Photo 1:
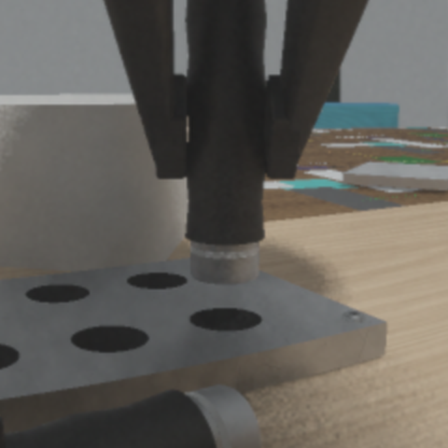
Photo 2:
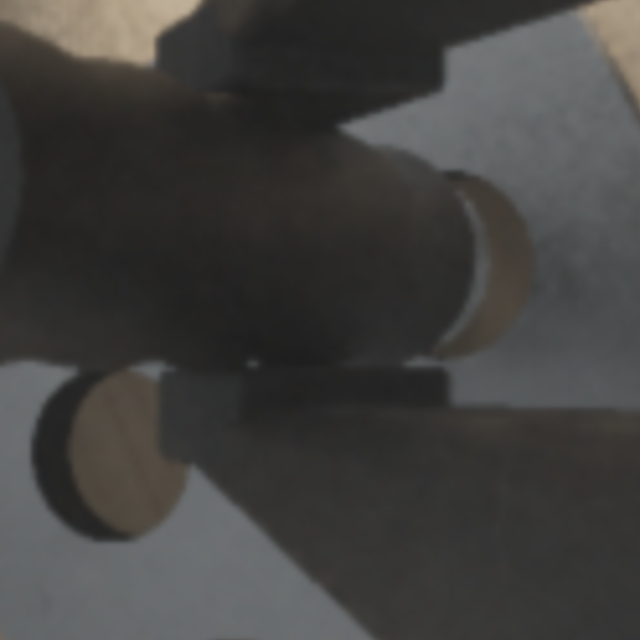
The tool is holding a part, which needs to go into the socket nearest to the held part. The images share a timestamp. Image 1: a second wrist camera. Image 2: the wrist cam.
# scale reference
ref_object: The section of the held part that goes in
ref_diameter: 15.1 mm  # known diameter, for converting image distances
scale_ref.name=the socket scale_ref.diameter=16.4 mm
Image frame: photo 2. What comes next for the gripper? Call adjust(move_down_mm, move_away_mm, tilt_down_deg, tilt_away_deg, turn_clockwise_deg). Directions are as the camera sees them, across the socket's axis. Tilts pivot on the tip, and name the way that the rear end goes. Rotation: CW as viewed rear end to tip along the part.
adjust(-0.4, -0.3, 0, 0, 0)
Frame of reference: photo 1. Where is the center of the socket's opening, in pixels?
[225, 319]
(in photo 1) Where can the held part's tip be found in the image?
[224, 275]
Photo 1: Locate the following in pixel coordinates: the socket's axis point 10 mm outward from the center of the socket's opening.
[226, 276]
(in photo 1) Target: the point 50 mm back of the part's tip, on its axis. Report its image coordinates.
[226, 46]
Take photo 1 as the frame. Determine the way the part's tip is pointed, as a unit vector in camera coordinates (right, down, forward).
[0.00, 0.99, 0.12]
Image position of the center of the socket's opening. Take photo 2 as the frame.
[441, 264]
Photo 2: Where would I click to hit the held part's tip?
[402, 262]
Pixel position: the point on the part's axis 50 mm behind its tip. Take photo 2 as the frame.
[139, 221]
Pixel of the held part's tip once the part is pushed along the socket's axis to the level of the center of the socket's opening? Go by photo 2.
[437, 268]
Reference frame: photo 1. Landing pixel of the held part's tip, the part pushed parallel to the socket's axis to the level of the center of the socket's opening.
[224, 318]
